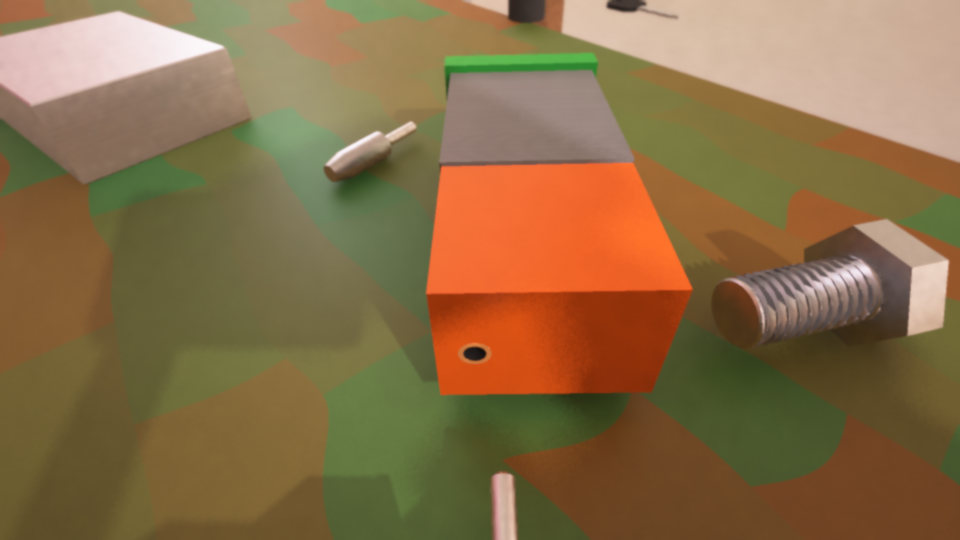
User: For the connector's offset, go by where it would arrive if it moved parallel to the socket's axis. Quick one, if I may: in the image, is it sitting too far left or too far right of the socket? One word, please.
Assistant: right
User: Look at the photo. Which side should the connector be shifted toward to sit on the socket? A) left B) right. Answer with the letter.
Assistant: A
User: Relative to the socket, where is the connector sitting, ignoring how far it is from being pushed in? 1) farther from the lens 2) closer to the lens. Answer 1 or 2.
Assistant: 1
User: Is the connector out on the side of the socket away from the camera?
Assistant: Yes
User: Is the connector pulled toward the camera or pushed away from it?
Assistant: pushed
